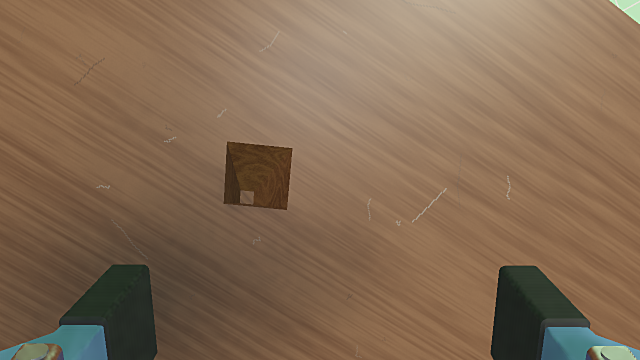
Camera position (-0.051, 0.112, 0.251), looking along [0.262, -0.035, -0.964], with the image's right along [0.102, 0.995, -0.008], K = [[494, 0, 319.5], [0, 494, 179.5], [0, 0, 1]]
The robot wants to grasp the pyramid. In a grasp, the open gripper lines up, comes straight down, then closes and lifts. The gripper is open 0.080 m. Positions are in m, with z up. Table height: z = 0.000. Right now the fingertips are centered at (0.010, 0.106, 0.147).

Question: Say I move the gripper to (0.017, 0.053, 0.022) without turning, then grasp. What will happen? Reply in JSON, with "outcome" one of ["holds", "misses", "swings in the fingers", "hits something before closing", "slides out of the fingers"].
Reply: {"outcome": "holds"}
